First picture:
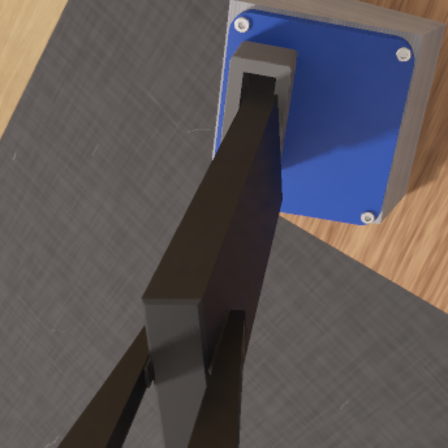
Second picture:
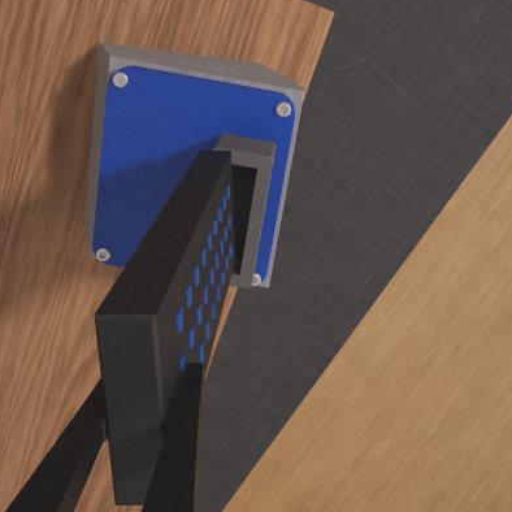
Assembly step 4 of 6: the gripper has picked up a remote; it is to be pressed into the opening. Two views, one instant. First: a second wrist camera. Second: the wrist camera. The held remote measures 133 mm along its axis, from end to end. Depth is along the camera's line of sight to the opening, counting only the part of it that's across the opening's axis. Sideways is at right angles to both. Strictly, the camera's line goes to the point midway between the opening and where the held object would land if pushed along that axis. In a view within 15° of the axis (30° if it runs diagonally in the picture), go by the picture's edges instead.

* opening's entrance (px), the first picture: [252, 129]
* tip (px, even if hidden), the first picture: [265, 147]
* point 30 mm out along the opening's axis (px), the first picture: [239, 160]
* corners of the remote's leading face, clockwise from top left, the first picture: [249, 95], [275, 95], [280, 196], [255, 196]
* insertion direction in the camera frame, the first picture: [0.01, -0.37, 0.93]
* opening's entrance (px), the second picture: [232, 220]
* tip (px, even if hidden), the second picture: [218, 206]
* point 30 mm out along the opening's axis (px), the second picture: [223, 249]
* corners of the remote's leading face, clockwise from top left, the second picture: [202, 152], [229, 152], [233, 258], [207, 258]
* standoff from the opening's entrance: 2.3 mm
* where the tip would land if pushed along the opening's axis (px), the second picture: [218, 204]
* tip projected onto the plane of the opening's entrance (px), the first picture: [266, 145]

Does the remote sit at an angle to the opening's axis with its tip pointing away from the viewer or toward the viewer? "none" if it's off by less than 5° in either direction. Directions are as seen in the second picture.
none

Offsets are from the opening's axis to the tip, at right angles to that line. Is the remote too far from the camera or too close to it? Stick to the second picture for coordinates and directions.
Too close to the camera, by 4.6 mm.

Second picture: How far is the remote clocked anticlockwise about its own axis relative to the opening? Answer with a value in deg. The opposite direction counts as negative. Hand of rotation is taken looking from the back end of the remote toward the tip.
10.5

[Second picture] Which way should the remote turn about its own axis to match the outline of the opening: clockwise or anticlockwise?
clockwise
